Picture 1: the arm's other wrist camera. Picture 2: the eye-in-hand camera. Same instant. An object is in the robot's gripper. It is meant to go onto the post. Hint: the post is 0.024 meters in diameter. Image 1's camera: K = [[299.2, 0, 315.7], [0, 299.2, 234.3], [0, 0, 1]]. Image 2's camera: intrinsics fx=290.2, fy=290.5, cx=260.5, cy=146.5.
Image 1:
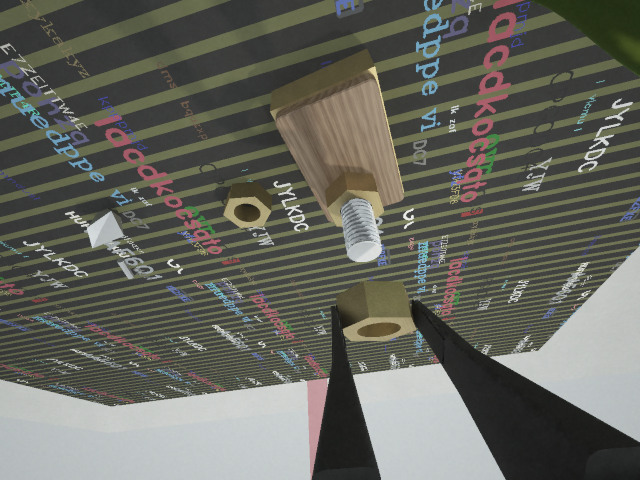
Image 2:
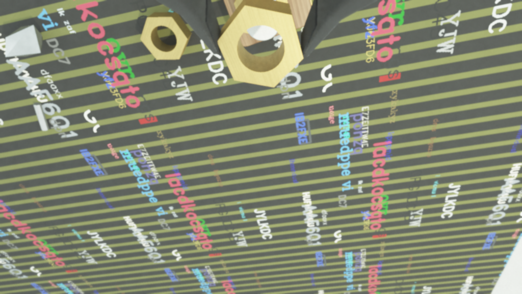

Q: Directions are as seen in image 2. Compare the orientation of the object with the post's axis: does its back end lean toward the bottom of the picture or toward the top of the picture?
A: down
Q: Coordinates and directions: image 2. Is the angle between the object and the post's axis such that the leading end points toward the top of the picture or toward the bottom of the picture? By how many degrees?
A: 4° up
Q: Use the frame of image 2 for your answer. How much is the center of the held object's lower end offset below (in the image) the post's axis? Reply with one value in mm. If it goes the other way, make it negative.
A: -0.8
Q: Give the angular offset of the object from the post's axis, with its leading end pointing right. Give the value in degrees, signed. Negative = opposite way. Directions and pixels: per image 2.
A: 0
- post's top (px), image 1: (364, 252)
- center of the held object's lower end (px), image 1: (372, 295)
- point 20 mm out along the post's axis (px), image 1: (369, 278)
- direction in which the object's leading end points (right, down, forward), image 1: [-0.05, -0.81, 0.59]
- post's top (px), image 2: (262, 22)
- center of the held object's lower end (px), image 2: (261, 35)
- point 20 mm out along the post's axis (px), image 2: (262, 31)
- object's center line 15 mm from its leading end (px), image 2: (261, 46)
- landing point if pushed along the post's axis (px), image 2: (261, 21)
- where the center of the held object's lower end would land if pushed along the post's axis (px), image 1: (363, 252)
